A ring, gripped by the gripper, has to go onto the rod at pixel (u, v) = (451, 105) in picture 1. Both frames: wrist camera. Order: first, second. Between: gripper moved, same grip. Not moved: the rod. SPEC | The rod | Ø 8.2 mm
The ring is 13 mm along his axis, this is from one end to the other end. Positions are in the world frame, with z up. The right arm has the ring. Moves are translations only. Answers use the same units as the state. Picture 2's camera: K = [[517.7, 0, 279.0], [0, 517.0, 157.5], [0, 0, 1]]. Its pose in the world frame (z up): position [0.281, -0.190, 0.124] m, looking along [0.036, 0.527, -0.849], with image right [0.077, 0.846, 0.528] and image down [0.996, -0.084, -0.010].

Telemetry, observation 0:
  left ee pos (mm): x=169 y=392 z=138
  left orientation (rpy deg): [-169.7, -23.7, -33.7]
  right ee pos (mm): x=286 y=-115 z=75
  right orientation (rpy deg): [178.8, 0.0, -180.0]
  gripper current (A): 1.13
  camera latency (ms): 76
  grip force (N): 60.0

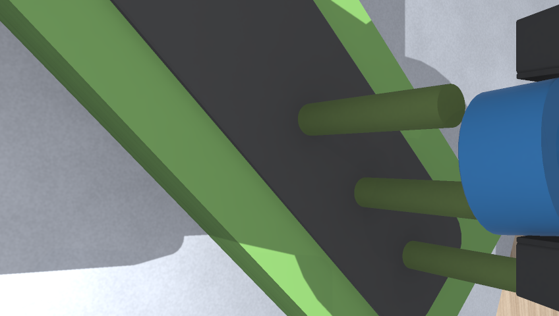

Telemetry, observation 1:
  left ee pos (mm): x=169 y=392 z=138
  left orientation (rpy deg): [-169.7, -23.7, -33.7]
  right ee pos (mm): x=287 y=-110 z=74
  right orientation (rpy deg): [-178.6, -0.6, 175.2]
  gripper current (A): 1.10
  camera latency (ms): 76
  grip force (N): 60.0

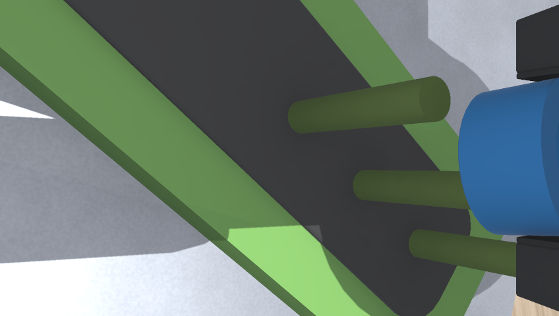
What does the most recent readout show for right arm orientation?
[-178.6, -0.6, 175.2]
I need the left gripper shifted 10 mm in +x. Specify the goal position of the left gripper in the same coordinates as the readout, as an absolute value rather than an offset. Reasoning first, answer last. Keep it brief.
Now at x=169 y=392 z=138
Move by x=10 y=0 z=0
x: 169 + 10 = 179
y: 392 + 0 = 392
z: 138 + 0 = 138
Answer: x=179 y=392 z=138
